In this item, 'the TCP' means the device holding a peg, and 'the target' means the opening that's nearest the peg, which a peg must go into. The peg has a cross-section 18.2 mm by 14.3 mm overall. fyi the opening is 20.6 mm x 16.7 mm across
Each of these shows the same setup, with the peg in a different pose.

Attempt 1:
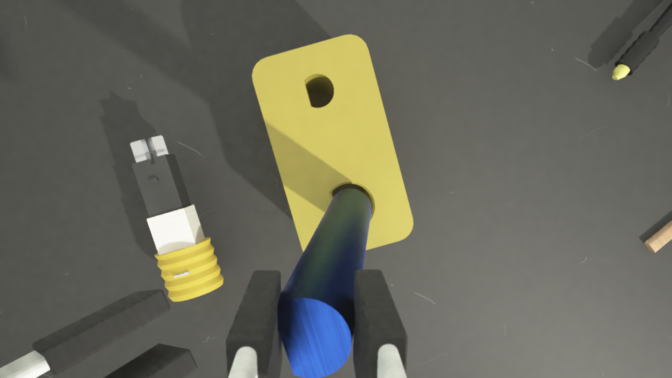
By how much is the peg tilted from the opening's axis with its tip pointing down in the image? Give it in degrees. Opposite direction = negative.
-8.0
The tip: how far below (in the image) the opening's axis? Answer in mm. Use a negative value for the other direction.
+0.4
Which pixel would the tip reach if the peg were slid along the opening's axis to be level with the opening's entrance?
[350, 207]

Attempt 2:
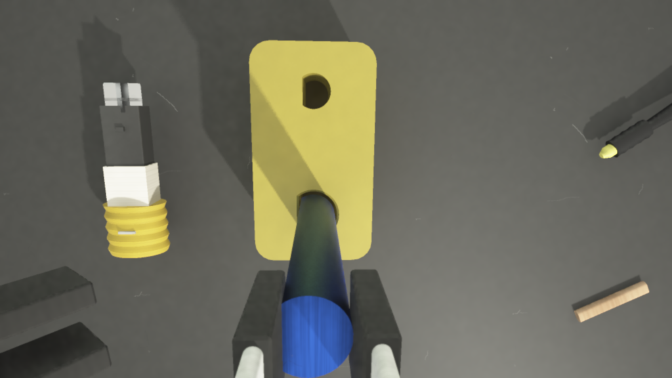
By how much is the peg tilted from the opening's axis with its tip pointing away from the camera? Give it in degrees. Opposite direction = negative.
0.0
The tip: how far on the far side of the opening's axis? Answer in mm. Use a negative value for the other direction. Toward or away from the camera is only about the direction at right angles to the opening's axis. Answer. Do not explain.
0.0
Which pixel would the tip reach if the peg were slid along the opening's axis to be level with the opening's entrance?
[313, 214]

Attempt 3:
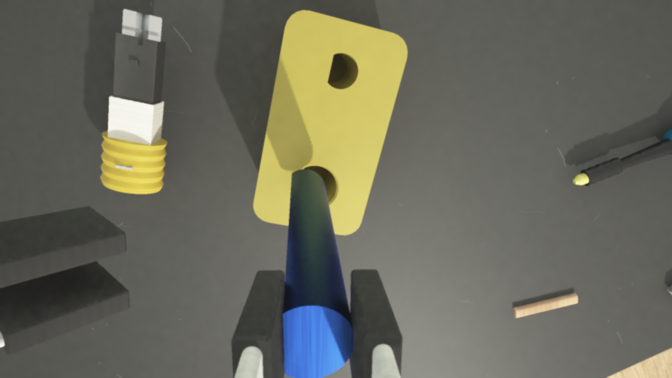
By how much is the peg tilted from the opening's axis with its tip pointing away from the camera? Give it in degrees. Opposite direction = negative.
0.0
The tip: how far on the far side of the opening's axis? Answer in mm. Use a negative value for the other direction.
-3.3
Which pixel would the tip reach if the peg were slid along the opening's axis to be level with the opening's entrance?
[304, 181]

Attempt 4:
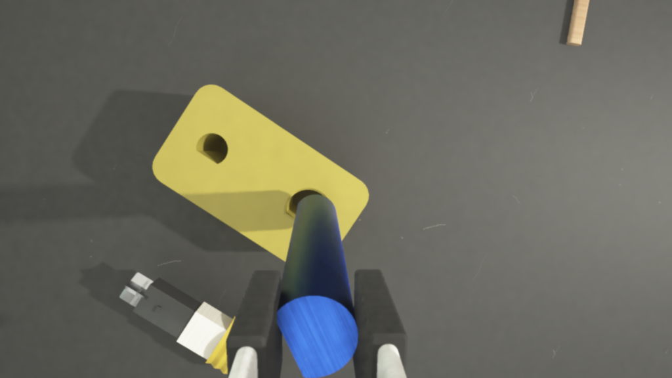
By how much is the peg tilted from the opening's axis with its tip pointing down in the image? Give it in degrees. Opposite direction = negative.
-6.9
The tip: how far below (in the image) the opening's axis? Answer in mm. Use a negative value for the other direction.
-0.3
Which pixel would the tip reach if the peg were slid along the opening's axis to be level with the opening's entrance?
[316, 211]
